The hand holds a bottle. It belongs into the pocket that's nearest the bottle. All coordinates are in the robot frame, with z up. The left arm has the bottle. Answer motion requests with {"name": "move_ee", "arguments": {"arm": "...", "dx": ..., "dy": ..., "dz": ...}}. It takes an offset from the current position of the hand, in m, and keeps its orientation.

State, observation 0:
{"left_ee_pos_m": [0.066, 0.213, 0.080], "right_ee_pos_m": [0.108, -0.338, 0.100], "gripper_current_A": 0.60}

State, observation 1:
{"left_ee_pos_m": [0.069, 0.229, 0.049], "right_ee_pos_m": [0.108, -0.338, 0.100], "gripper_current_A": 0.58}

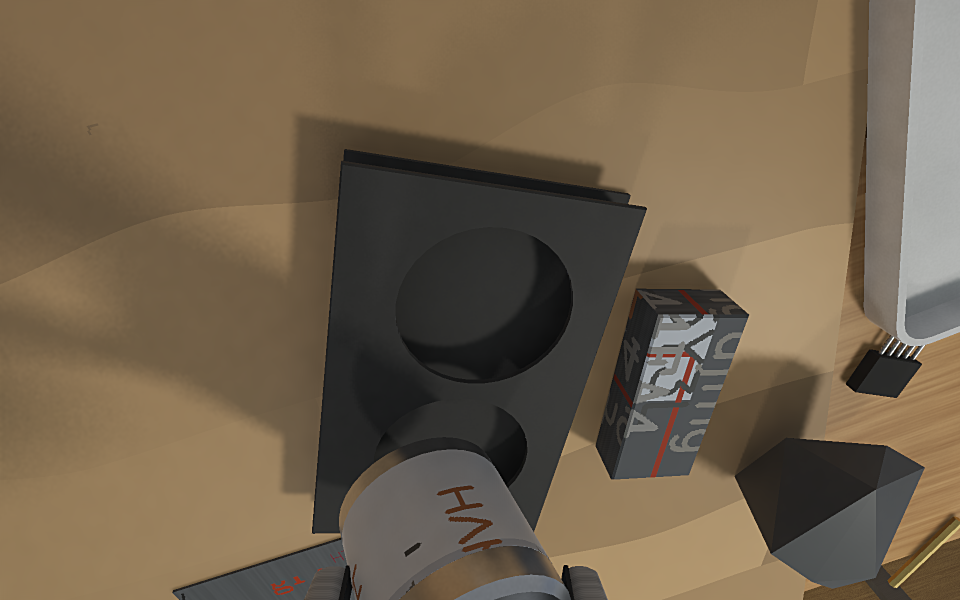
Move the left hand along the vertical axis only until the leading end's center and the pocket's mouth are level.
{"name": "move_ee", "arguments": {"arm": "left", "dx": 0.000, "dy": 0.000, "dz": -0.015}}

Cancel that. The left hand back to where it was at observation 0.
{"name": "move_ee", "arguments": {"arm": "left", "dx": -0.003, "dy": -0.016, "dz": 0.031}}
